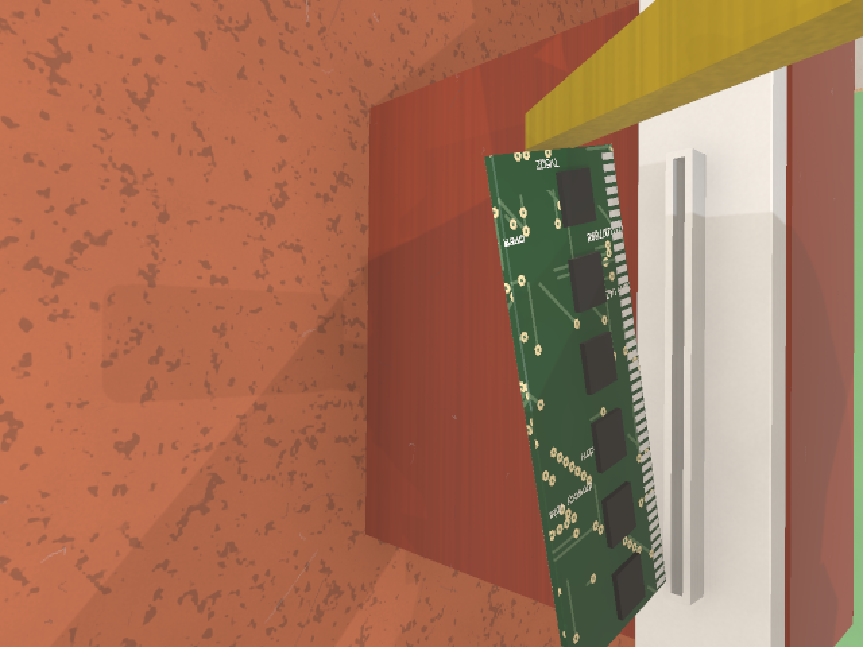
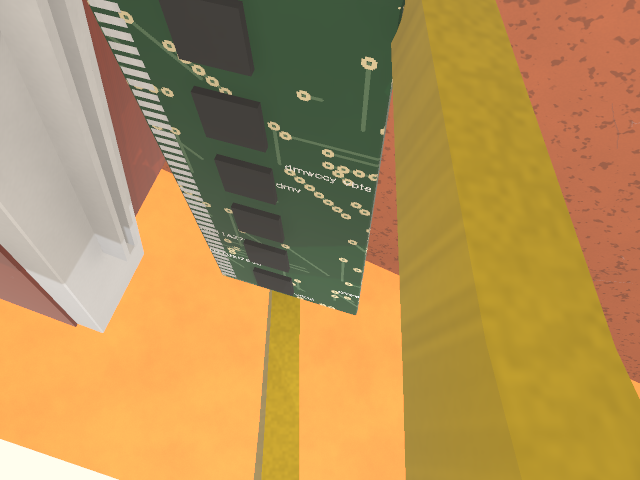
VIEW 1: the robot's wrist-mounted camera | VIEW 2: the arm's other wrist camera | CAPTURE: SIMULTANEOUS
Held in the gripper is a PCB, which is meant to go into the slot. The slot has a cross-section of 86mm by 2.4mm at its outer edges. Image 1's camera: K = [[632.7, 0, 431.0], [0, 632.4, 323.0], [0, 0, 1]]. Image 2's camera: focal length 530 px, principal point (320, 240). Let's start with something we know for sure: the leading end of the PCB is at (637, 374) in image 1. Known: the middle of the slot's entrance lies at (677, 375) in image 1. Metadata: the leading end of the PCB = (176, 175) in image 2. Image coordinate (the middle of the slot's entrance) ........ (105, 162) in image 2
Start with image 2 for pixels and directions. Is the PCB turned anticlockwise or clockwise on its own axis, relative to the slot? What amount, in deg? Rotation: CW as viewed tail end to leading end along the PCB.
0°

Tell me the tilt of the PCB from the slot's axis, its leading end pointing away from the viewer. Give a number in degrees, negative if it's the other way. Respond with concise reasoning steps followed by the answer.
If it were straight, the PCB would be seen about 78° from end-on
It's seen about 65° from end-on
Its tail end leans 78 - 65 = 13° toward the viewer, so its leading end points away from the viewer
Final answer: 13

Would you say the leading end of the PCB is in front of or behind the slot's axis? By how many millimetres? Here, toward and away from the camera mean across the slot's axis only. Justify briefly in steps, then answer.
Image 2: leading end at (176, 175), slot at (105, 162)
Image 1: leading end at (637, 374), slot at (677, 375)
Let g be the gap along the axis, d the offset away from image 2's camera, and s the offset downward in image 2
s ≈ -2.4 mm
In image 2 it looks 10.7 mm out along the axis: 0.95 g + 0.32 d = 10.7
In image 1 it looks -0.8 mm across the axis (down is positive): -0.97 d - 0.26 s = -0.8
Solving: g = 10.8 mm, d = 1.5 mm
Final answer: 1.5 mm behind

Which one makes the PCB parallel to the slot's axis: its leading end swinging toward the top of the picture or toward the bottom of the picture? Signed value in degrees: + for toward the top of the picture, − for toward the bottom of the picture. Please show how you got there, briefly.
Leading end at (176, 175)
30 mm back along its center line: (350, 224)
If it were straight, that would be at (343, 243)
The difference has a component of 19.5 px toward the top of the picture
At about 6.1 px/mm, that's 19.5 / 6.1 = 3.2 mm
Its tail end leans asin(3.2 / 30) = 6° that way, so its leading end points toward the bottom of the picture
Final answer: 6
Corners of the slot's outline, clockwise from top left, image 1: (672, 165), (684, 162), (682, 590), (670, 586)
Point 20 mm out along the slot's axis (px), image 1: (625, 380)
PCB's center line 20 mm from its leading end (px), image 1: (578, 409)
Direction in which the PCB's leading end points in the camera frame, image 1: [0.71, -0.24, 0.67]
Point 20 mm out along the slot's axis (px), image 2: (222, 210)
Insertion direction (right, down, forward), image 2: [-0.92, -0.38, -0.08]
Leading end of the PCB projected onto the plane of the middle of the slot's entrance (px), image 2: (114, 150)
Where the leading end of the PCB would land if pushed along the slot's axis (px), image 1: (664, 372)

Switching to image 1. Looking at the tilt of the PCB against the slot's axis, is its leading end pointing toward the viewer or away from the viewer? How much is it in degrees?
2° toward

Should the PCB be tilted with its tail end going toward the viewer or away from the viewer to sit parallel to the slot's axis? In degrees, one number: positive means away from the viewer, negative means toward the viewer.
-2
